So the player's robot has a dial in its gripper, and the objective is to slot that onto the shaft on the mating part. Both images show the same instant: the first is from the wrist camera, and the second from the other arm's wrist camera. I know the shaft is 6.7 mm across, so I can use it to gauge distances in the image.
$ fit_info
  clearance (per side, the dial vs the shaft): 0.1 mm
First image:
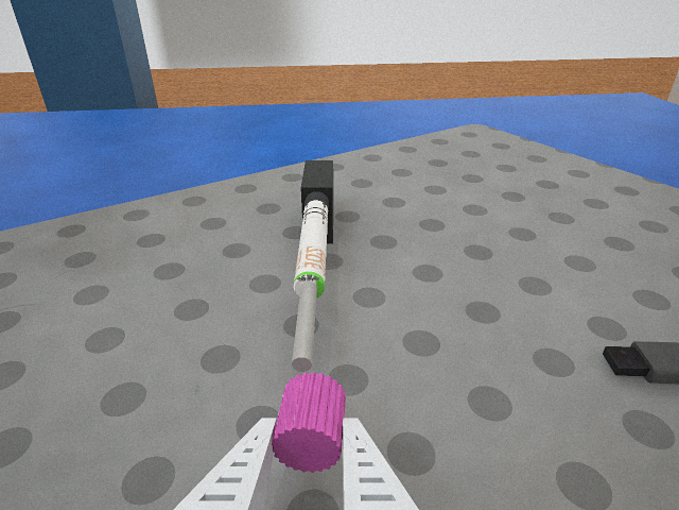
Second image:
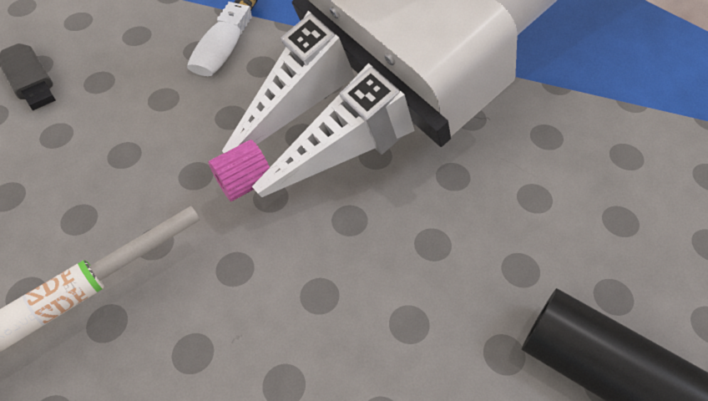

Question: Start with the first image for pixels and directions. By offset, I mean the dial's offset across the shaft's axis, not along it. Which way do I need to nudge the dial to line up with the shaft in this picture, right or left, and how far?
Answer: Left, 4.8 mm
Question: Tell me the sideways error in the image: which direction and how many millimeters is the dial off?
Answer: Right, 4.8 mm
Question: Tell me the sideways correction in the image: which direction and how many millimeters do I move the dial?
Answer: Left, 4.8 mm
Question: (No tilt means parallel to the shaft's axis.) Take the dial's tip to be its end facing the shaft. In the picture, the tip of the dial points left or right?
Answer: right
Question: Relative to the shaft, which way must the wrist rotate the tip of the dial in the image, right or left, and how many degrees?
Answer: Left, 5 degrees
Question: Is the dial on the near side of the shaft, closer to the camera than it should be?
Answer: Yes
